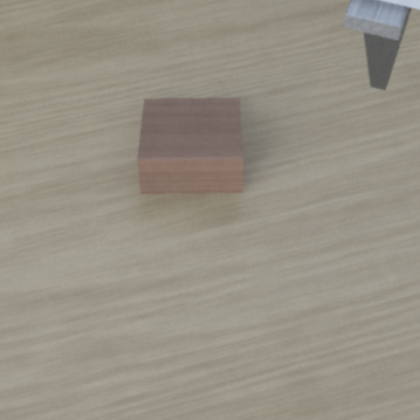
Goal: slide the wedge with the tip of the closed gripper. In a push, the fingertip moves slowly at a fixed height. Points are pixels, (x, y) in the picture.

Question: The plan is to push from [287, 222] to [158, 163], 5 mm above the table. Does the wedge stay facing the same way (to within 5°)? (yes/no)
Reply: no
